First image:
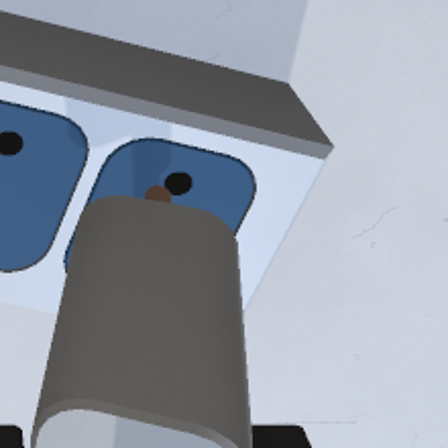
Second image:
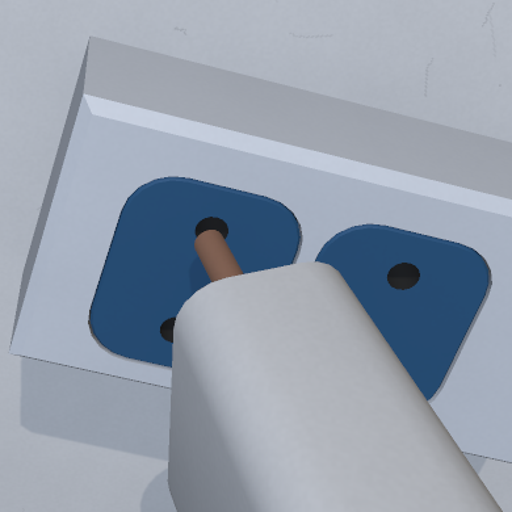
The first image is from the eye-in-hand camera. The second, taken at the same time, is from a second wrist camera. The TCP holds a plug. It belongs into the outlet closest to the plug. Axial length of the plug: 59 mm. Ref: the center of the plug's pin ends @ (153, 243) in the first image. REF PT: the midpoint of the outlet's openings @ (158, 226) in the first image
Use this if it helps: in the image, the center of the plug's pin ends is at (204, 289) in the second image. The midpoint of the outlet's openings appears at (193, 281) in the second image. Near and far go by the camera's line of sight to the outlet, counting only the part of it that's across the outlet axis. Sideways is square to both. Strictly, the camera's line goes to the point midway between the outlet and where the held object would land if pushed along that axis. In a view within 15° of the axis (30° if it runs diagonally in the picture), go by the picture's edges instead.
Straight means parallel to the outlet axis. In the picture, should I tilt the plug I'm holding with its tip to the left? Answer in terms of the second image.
No

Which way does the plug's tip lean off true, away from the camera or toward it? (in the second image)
Toward

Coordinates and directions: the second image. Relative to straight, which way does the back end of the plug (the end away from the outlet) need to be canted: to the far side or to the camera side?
Camera side

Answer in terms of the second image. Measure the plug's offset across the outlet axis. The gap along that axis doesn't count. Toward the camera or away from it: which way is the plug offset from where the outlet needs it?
Toward

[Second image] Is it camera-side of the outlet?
Yes.

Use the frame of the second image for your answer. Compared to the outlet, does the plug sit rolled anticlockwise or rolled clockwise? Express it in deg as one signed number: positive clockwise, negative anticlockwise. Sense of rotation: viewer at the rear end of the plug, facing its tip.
-16

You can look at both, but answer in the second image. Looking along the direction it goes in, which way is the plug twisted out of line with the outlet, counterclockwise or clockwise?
It's twisted 16° counterclockwise out of line.

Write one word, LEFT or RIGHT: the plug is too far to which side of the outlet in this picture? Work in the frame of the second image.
RIGHT
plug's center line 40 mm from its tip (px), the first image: (139, 426)
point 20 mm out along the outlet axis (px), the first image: (189, 314)
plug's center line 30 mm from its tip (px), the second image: (287, 456)
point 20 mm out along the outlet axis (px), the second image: (201, 376)
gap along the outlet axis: 3 mm
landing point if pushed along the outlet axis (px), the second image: (203, 276)
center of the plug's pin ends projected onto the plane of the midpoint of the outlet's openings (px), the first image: (149, 230)
